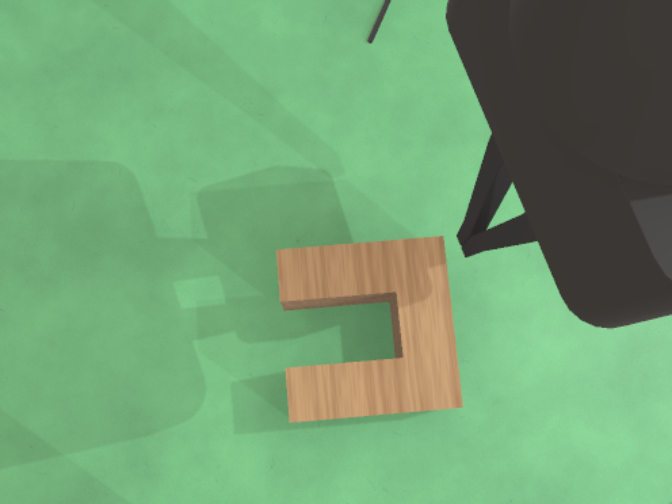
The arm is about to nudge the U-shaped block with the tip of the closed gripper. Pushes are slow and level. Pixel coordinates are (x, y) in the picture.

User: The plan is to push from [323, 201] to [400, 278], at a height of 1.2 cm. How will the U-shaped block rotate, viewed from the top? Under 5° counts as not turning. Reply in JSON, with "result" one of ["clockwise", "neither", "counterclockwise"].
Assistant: {"result": "clockwise"}
